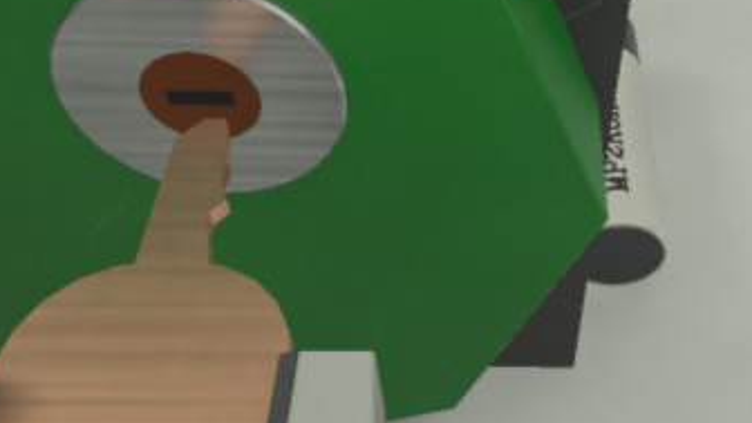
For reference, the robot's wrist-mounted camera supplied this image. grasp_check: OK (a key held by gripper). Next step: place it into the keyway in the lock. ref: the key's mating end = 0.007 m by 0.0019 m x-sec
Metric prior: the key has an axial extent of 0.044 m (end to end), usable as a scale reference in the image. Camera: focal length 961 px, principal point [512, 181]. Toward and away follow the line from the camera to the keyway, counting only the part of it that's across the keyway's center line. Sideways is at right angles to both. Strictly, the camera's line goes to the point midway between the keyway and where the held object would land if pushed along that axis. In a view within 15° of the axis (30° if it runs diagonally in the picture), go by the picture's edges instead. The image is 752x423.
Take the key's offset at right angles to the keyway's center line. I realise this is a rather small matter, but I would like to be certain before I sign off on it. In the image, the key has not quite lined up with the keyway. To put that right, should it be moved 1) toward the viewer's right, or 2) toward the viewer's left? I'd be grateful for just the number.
2

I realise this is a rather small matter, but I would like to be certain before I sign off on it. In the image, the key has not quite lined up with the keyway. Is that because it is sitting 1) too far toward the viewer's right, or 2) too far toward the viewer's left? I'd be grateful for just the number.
1

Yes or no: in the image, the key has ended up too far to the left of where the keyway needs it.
No

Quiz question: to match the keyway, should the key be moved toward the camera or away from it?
Away from it

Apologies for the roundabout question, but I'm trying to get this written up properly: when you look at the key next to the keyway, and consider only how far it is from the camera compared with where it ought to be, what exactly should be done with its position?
Move it farther from the camera

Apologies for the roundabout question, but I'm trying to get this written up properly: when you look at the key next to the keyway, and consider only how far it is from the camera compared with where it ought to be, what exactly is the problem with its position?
It's too close to the camera
